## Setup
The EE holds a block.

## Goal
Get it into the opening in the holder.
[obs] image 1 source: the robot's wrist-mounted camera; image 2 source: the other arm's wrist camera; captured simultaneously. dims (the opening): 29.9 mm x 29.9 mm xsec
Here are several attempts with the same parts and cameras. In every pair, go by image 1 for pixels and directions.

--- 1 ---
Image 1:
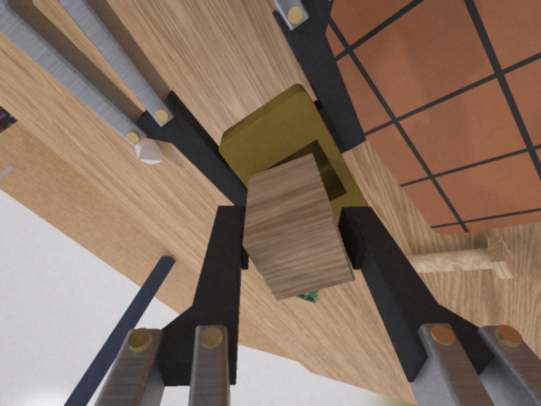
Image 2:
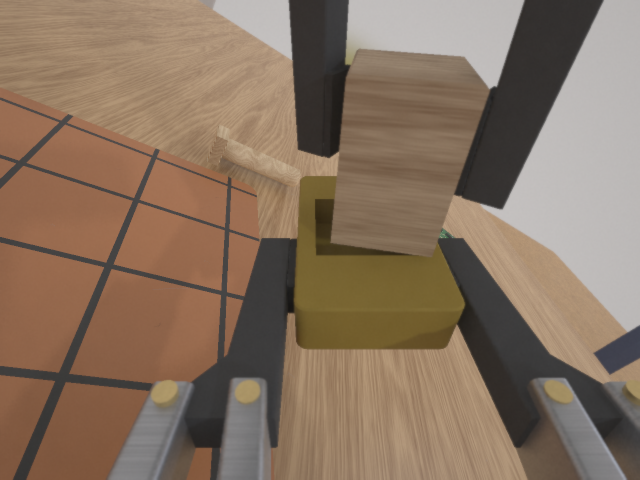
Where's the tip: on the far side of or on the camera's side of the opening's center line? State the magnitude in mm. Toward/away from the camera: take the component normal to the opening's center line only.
far side, 1.4 mm
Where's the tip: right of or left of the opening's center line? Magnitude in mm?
left, 5.3 mm
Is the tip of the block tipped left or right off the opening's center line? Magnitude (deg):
right, 2 degrees
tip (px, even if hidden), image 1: (291, 191)
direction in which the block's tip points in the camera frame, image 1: [0.01, -0.56, 0.83]

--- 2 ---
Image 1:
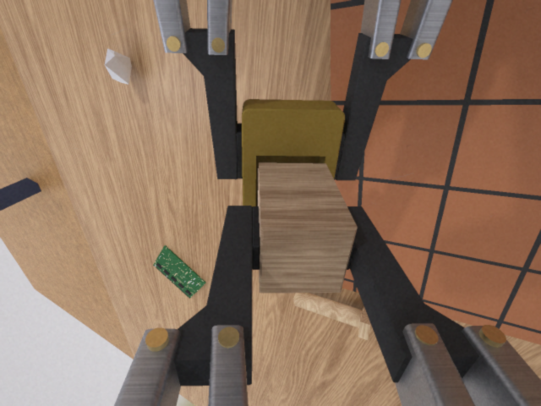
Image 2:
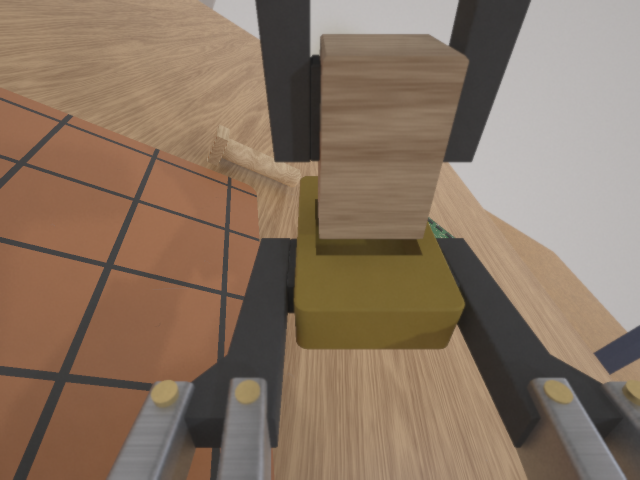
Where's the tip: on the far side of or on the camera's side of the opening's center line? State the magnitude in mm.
0.0 mm
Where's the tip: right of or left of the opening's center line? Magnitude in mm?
0.0 mm
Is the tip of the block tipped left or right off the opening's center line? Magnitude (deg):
0 degrees
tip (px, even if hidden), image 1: (289, 191)
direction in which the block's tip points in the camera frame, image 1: [-0.03, -0.55, 0.84]
